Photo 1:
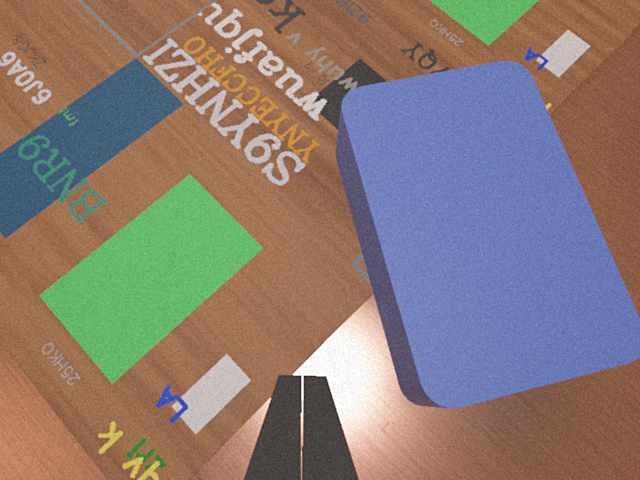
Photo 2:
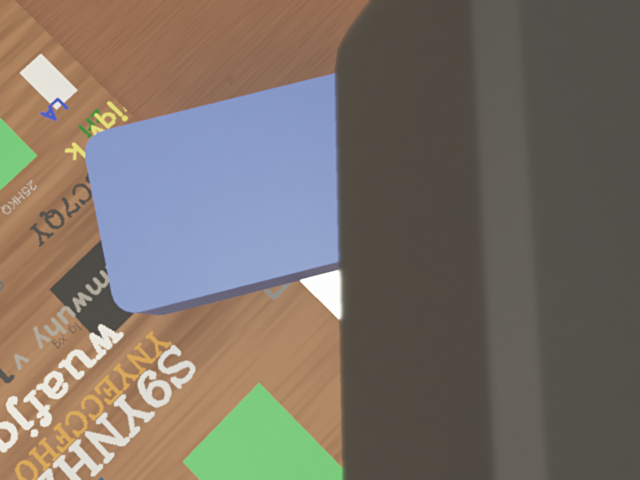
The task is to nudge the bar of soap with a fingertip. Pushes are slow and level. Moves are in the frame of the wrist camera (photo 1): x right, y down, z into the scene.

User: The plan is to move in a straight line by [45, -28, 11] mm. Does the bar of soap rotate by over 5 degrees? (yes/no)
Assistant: yes

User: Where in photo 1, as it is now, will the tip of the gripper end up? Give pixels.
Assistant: [480, 266]

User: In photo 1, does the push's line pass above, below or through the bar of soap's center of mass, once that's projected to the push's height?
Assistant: Below it

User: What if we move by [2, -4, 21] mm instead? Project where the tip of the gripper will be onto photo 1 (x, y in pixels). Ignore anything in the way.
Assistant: [314, 353]
